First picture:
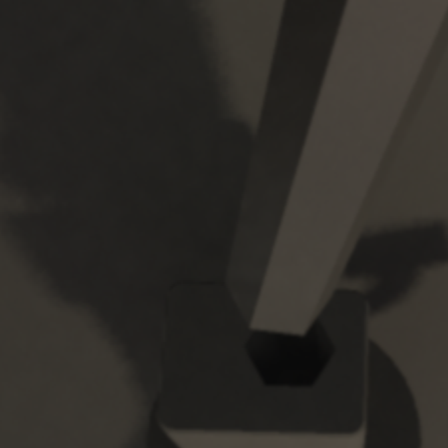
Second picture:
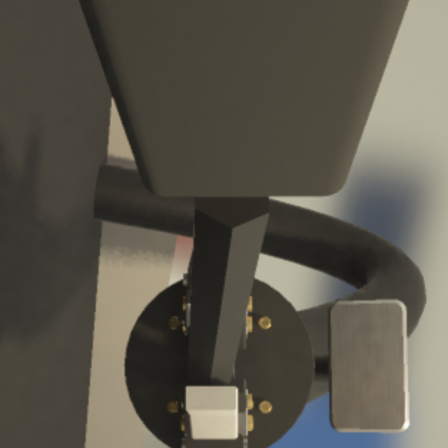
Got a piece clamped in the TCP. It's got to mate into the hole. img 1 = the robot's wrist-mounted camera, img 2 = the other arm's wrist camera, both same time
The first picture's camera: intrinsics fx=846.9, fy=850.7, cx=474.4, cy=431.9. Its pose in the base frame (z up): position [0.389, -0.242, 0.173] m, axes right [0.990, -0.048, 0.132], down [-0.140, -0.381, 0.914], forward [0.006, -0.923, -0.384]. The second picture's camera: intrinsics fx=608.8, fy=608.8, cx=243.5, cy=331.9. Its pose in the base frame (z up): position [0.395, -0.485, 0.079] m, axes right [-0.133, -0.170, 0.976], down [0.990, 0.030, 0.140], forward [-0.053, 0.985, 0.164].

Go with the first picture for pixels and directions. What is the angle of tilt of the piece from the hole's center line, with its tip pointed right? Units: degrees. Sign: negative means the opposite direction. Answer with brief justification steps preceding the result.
Tip at (278, 290)
50 mm back along its center line: (345, 92)
If it were straight, that would be at (244, 117)
The difference has a component of 105.6 px right
At about 8.99 px/mm, that's 105.6 / 8.99 = 11.7 mm
Its tail end leans asin(11.7 / 50) = 14° that way, so its tip points left
=> -14
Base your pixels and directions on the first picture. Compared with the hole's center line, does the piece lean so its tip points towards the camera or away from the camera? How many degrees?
towards, 3°
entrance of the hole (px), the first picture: (290, 348)
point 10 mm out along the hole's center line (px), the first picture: (286, 331)
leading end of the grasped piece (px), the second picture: (232, 193)
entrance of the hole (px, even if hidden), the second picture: (229, 107)
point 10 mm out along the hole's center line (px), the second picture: (230, 140)
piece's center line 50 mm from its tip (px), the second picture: (217, 306)
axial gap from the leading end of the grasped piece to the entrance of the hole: 30.5 mm
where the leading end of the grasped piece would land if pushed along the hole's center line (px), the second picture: (229, 107)
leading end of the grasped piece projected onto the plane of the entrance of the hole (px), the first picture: (290, 347)
